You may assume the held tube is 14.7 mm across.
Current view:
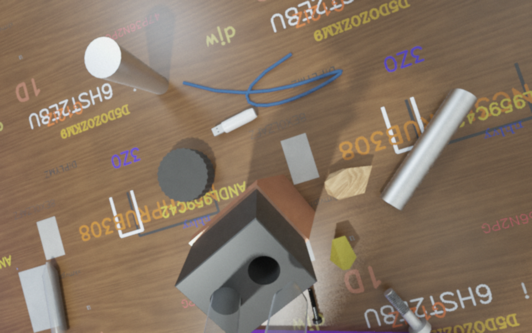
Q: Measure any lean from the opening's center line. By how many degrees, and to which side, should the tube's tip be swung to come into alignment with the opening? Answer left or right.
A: 11 degrees, left

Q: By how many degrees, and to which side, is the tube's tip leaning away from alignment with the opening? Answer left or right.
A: 11 degrees, right

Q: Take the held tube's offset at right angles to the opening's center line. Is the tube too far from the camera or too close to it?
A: Too far from the camera, by 2.1 mm.

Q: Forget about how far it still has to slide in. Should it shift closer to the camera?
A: Yes

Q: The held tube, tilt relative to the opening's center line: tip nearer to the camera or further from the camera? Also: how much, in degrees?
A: Further, 1 deg

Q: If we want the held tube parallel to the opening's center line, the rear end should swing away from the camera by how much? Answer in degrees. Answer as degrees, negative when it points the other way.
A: 1
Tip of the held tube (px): (292, 284)
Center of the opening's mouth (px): (264, 270)
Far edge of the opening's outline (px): (265, 284)
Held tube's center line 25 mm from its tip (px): (287, 323)
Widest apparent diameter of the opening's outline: 33 px
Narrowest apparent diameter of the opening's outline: 29 px
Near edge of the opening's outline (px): (262, 255)
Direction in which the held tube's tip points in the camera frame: [0.17, -0.23, 0.96]
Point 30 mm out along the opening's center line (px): (265, 313)
